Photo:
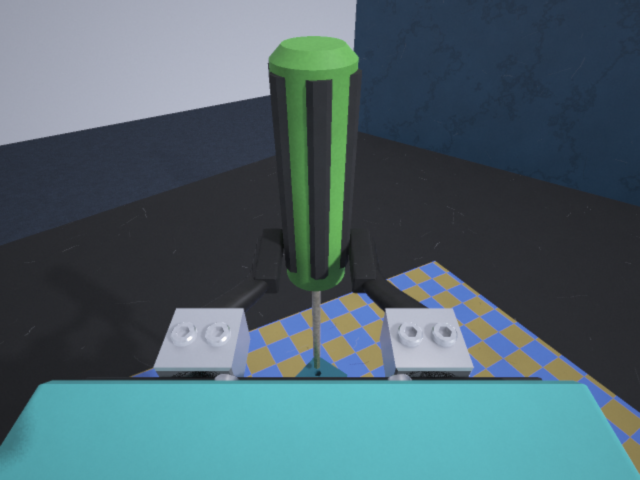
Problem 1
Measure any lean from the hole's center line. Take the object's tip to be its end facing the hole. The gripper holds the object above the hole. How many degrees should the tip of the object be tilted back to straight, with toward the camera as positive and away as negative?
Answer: +7°
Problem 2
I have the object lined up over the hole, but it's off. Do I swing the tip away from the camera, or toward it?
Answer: Toward the camera.
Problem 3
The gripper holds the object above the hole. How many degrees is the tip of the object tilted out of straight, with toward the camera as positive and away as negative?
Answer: -7°
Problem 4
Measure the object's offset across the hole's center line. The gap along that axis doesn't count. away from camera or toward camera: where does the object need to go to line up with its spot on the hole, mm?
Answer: toward camera, 1.4 mm
